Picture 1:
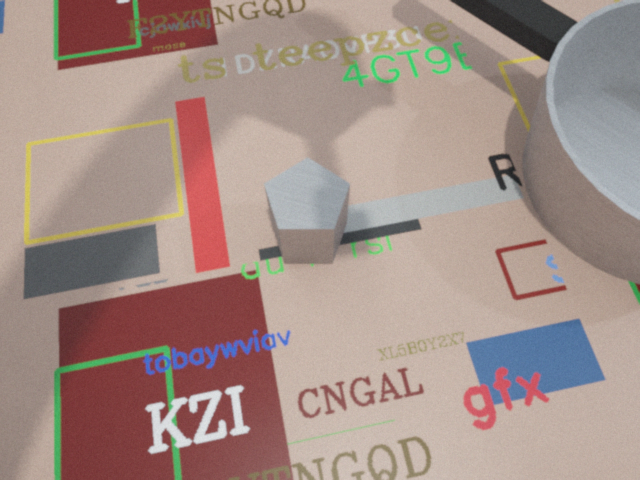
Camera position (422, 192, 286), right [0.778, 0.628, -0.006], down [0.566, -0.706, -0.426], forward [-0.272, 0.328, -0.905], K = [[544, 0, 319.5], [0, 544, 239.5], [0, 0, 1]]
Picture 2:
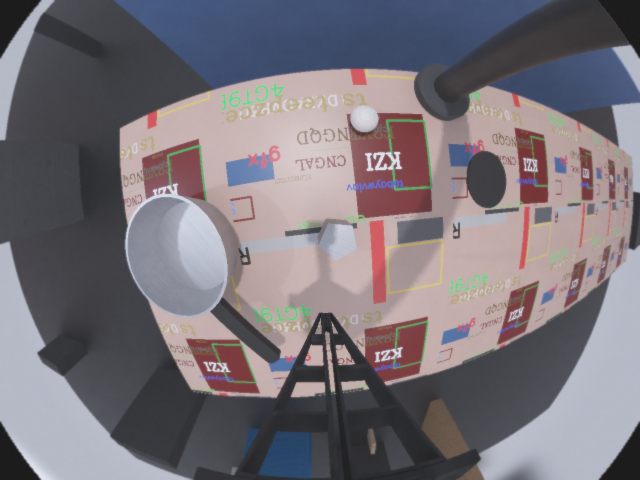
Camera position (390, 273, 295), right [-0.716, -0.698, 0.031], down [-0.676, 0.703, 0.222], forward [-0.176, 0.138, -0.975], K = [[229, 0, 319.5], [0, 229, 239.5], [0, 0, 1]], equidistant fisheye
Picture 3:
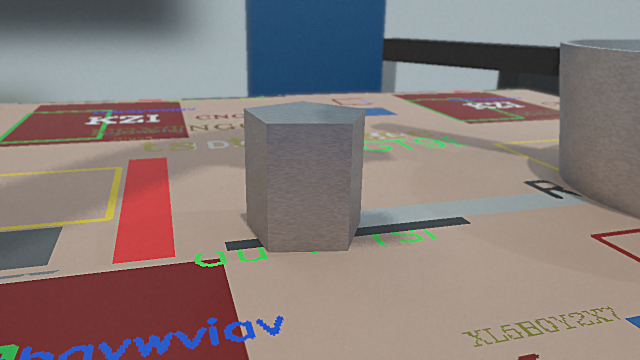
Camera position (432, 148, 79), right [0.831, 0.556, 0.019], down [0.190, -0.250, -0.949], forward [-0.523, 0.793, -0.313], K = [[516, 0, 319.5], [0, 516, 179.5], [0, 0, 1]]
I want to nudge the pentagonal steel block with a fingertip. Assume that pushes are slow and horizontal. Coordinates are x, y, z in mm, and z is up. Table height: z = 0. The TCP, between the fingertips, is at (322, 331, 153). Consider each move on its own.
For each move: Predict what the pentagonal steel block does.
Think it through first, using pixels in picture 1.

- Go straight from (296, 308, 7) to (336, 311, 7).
Center of mass: (308, 216)
Path: (280, 184) to (337, 217)
Looking along the push, its line passes 15 mm left of the center of mass.
Pushing on the left turns it clockwise.
Answer: It slides, and turns clockwise by about 40° (seen from above).

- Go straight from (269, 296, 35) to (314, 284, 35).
Center of mass: (308, 216)
Path: (225, 145) to (272, 205)
Looking along the push, its line passes 15 mm right of the center of mass.
Pushing on the right turns it counterclockwise.
Answer: It slides, and turns counterclockwise by about 20° (seen from above).

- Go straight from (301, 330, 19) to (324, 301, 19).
Center of mass: (308, 216)
Path: (309, 151) to (308, 207)
The line of the push goes through the center of mass.
That leaves almost no lever to turn it.
Answer: It slides along with almost no turn.
